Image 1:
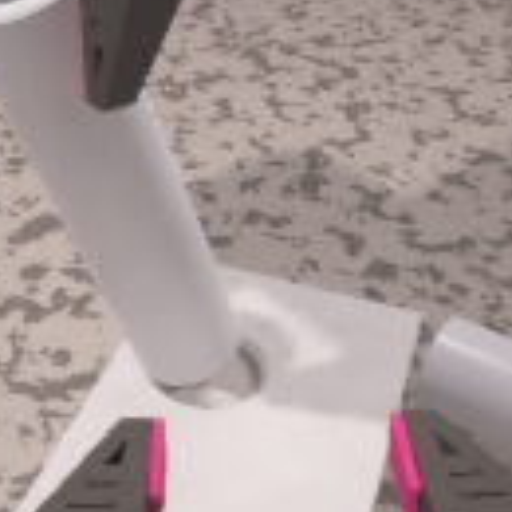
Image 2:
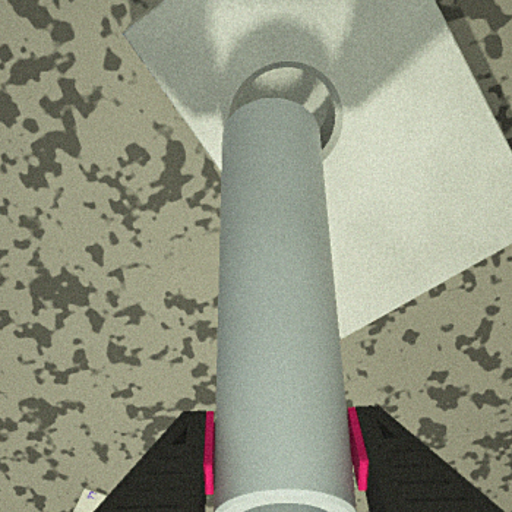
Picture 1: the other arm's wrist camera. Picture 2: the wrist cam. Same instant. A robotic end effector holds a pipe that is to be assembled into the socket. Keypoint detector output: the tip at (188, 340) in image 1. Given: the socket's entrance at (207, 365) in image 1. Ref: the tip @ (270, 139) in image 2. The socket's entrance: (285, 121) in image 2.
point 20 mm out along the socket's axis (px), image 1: (212, 299)
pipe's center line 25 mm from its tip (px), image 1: (157, 274)
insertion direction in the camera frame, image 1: [-0.06, 0.80, 0.60]
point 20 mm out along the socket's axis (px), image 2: (290, 142)
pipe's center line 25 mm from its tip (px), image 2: (273, 206)
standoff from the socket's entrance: 6.3 mm
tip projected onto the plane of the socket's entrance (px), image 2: (269, 132)
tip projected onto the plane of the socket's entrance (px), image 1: (186, 360)

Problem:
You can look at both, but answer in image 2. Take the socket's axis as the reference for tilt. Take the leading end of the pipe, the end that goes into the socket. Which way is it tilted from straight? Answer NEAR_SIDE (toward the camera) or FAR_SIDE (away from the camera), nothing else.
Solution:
NEAR_SIDE

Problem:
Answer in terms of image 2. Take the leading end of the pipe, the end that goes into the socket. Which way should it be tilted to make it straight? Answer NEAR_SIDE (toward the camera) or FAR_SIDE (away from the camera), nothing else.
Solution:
FAR_SIDE

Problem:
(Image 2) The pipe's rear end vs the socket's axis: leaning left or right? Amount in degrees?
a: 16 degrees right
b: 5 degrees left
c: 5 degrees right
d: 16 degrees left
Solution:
b

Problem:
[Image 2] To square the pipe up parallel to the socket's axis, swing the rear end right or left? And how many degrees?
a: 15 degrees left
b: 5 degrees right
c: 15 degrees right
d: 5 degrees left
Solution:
b

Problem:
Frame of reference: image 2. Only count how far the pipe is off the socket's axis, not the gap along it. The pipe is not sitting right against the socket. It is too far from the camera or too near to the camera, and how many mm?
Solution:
Too far from the camera, by 2.0 mm.

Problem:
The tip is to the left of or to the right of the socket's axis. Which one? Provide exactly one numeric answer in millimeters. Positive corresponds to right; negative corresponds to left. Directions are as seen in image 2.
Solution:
-4.7

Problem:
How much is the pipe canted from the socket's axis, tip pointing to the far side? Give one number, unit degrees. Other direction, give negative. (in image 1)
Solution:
15

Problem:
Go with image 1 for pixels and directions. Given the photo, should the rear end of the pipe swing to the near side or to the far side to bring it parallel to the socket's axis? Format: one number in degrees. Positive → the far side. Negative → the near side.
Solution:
15
